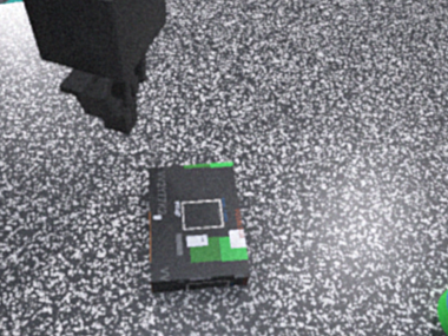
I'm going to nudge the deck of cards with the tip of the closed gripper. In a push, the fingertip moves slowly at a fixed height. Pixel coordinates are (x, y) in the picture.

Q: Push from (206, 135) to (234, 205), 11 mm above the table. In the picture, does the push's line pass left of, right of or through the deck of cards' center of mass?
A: Right of it

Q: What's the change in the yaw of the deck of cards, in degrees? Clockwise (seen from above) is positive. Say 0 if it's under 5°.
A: 34
